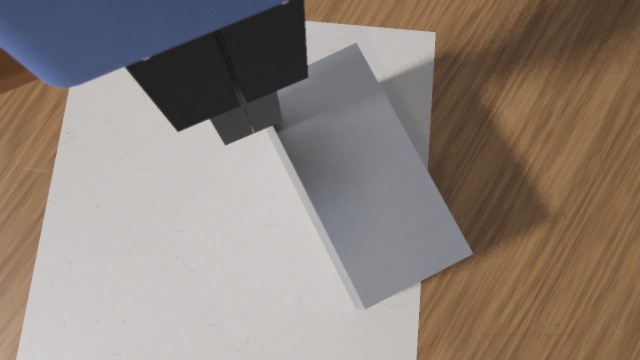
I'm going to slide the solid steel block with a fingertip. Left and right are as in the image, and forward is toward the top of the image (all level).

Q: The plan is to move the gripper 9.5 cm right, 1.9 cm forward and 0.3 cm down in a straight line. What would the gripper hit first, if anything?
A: Nothing
